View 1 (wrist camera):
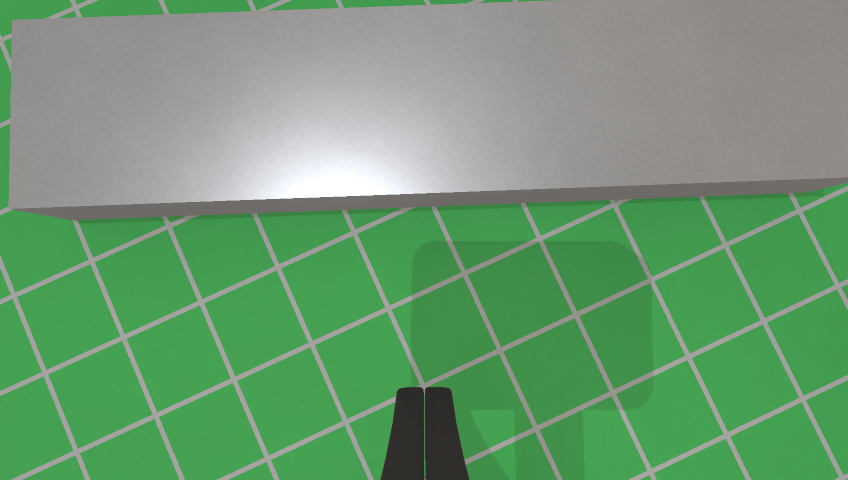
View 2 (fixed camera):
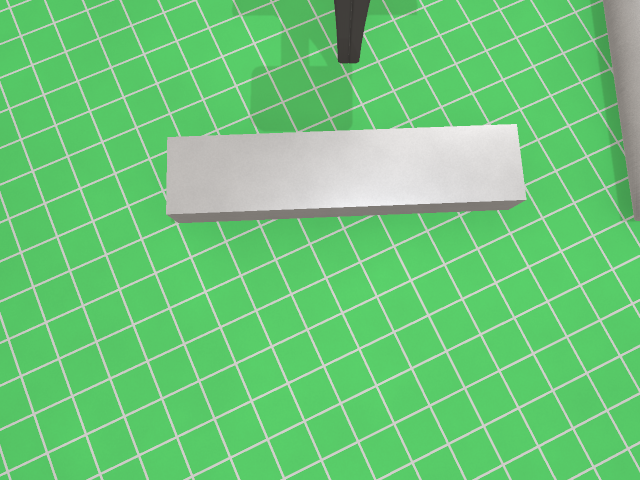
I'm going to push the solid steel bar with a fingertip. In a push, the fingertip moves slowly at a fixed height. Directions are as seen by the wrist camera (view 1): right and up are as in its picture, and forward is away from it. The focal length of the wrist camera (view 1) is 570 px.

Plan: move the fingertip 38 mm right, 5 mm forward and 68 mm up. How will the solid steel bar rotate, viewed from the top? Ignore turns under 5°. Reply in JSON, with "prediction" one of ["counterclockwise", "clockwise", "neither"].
{"prediction": "counterclockwise"}
